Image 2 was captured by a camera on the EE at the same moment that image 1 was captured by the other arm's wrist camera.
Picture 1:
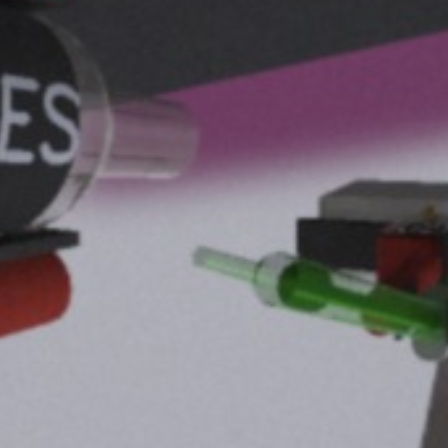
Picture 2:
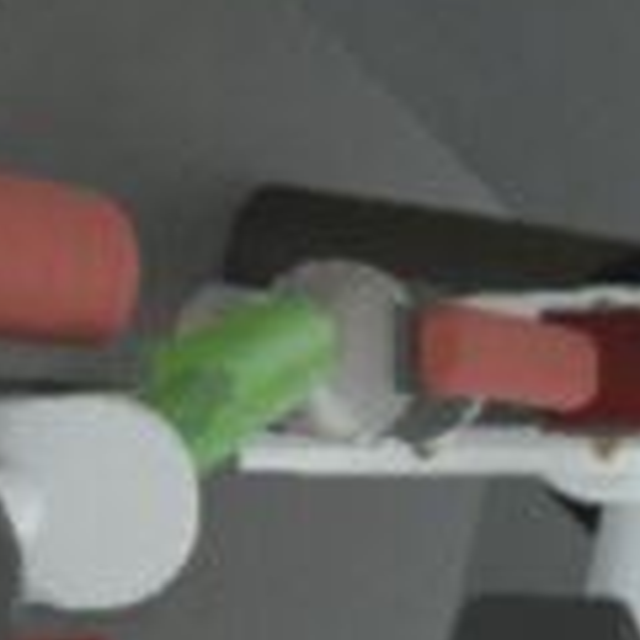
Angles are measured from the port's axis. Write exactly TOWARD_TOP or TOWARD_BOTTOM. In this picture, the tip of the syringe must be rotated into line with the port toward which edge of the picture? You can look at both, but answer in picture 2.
TOWARD_BOTTOM
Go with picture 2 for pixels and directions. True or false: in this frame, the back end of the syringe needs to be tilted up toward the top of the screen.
True
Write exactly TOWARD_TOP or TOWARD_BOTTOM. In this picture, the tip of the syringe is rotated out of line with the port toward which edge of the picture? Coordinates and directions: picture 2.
TOWARD_TOP
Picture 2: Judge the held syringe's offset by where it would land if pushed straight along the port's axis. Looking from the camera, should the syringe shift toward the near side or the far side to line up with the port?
Far side
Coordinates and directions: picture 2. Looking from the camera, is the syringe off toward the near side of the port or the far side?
Near side
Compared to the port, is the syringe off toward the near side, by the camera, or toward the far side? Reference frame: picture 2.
Toward the near side, 17.6 mm.
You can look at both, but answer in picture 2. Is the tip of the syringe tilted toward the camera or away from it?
away
